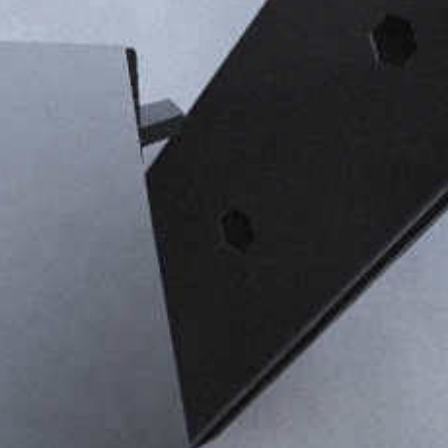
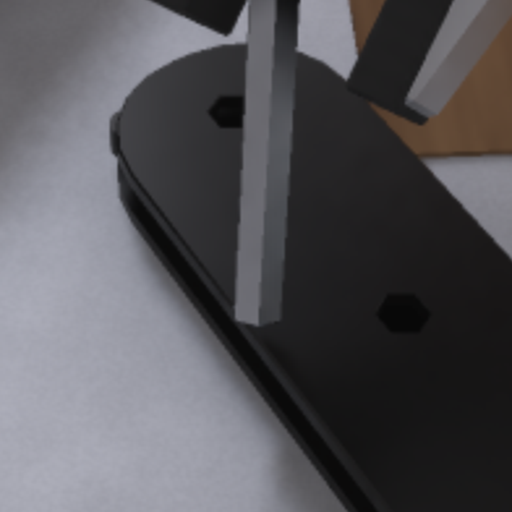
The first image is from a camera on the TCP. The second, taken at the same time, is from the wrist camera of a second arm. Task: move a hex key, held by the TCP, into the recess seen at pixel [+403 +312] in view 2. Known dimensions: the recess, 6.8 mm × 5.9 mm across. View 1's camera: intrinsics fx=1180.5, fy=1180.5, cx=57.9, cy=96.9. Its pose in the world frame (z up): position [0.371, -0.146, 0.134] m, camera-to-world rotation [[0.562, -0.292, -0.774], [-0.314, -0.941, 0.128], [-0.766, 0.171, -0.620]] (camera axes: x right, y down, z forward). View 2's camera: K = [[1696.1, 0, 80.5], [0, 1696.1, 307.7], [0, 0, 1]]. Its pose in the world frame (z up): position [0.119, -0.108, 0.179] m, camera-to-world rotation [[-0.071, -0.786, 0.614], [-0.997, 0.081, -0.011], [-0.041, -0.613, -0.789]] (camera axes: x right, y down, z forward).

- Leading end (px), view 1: x=165, y=118
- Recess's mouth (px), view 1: x=235, y=230
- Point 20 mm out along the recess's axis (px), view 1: x=136, y=265
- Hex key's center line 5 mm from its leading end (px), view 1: x=154, y=121
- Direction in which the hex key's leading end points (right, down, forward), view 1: [0.42, -0.09, 0.90]
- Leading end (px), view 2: x=257, y=316
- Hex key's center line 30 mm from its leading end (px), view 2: x=269, y=81
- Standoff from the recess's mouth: 4.1 mm
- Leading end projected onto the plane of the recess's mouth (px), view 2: x=255, y=337
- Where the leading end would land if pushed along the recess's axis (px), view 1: x=185, y=113
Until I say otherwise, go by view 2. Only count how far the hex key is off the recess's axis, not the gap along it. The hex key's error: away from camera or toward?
Toward the camera.
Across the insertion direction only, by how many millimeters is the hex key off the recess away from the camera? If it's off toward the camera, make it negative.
-6.6 mm
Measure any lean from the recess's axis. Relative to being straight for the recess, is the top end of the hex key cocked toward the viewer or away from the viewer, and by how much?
Away from the viewer, 26°
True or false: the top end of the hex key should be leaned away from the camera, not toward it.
False
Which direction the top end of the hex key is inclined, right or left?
It is inclined to the left.
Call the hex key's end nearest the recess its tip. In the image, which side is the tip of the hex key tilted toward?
Right
